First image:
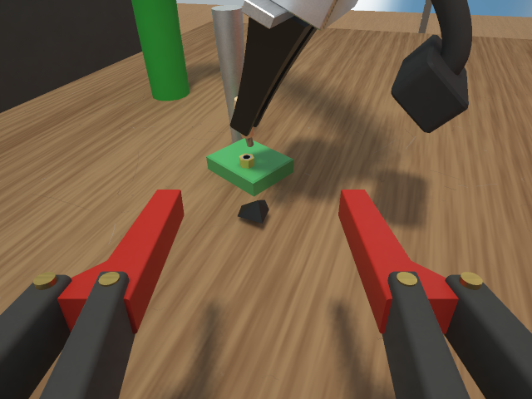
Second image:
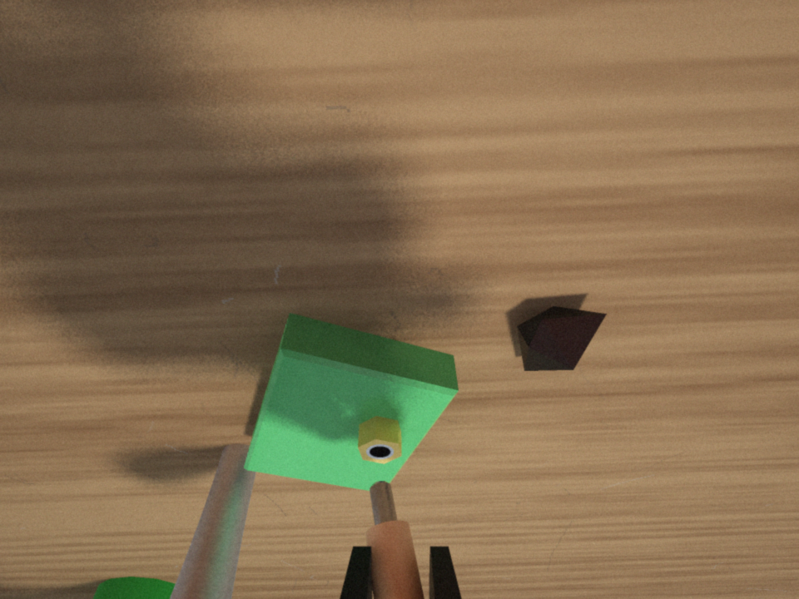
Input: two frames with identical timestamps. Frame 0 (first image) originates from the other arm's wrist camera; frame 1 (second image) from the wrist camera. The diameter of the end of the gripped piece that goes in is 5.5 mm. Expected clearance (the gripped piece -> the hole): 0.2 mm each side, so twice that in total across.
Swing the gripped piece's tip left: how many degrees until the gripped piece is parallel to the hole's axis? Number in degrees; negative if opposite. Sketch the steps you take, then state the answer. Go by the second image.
Tip at (379, 484)
20 mm back along its center line: (394, 572)
If it were straight, that would be at (377, 572)
The difference has a component of 16.9 px right
At about 4.57 px/mm, that's 16.9 / 4.57 = 3.7 mm
Its back end leans asin(3.7 / 20) = 11° that way, so its tip points left
Answer: -11
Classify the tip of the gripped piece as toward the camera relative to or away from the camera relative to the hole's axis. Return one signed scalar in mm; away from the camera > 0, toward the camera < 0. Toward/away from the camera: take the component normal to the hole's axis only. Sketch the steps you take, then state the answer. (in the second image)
The second image: tip at (379, 484), hole at (380, 451)
The first image: tip at (250, 145), hole at (246, 157)
Let g be the gap along the axis, d the offset away from the second image's camera, and s the offset to the right in the second image
s ≈ 0.1 mm
In the second image it looks 7.7 mm out along the axis: 0.86 g + 0.51 d = 7.7
In the first image it looks 3.9 mm across the axis (right is positive): -0.86 d - 0.51 s = 3.9
Solving: g = 11.7 mm, d = -4.6 mm
Answer: -4.6
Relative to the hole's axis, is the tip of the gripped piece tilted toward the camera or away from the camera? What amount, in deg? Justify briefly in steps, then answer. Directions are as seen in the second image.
If it were straight, the gripped piece would be seen about 63° from end-on
It's seen about 67° from end-on
Its back end leans 67 - 63 = 4° away from the camera, so its tip points toward the camera
Answer: toward, 4°
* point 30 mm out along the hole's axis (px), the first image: (244, 123)
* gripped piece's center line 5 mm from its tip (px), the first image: (249, 140)
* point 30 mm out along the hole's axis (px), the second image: (377, 571)
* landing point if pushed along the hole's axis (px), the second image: (380, 442)
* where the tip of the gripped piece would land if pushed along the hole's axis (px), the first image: (251, 158)
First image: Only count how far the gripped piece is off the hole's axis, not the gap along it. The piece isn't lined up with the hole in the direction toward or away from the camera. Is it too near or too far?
Too near
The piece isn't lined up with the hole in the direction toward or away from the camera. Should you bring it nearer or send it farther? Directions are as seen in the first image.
Farther
